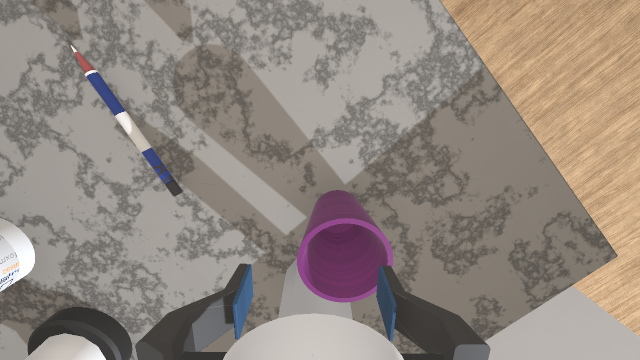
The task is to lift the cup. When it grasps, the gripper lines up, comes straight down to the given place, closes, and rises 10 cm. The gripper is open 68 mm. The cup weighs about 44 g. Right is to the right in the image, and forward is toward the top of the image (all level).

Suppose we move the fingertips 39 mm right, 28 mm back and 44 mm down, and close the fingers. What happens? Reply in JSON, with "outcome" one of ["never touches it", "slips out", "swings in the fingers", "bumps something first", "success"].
{"outcome": "bumps something first"}

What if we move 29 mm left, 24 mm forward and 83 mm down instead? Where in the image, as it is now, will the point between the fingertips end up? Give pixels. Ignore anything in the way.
(279, 189)

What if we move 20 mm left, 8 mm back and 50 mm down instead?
(287, 246)
